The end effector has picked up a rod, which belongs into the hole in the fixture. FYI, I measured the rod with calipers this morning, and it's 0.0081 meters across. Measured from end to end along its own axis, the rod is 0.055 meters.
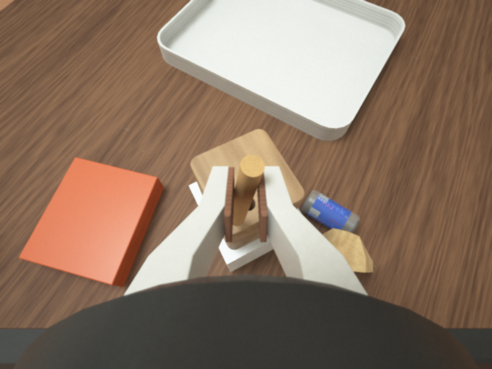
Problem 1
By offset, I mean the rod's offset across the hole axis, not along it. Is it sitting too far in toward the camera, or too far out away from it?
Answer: Too far in toward the camera
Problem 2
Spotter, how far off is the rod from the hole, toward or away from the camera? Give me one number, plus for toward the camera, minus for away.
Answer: +11.7 mm
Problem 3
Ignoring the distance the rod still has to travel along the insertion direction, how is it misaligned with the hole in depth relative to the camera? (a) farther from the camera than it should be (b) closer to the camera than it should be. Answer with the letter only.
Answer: b
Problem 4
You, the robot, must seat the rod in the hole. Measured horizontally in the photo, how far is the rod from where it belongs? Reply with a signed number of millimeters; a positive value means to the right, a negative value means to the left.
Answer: -6.3 mm
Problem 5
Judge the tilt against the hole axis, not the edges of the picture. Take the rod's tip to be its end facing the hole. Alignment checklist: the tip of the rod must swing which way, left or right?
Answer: right
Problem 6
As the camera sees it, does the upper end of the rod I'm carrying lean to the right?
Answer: Yes
